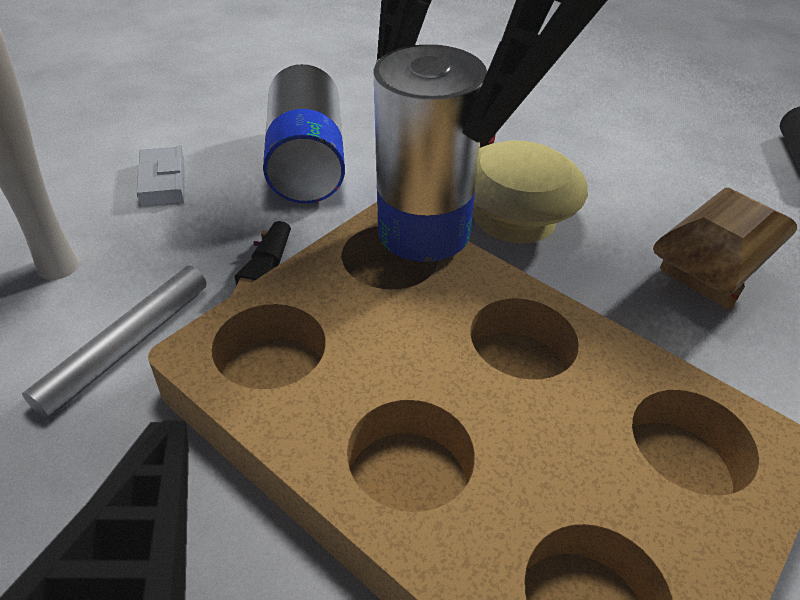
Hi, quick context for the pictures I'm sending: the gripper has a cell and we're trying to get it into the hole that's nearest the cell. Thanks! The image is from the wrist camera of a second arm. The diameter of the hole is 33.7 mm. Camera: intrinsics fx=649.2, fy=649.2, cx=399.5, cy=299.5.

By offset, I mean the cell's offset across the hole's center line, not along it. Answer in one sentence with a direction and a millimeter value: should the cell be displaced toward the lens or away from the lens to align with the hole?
It should be displaced 11.2 mm toward the lens.
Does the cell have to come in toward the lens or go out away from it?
in
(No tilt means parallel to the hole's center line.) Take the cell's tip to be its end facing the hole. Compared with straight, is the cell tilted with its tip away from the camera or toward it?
It's tilted with its tip away from the camera.
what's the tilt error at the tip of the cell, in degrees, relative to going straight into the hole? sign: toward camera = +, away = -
-2°
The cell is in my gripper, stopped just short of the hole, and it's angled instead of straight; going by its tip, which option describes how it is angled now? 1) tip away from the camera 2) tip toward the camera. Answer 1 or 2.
1
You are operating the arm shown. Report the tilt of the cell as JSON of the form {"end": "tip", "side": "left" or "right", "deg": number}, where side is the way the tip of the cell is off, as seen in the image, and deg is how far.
{"end": "tip", "side": "right", "deg": 3}
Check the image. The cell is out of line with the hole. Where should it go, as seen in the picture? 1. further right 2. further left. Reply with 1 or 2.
2
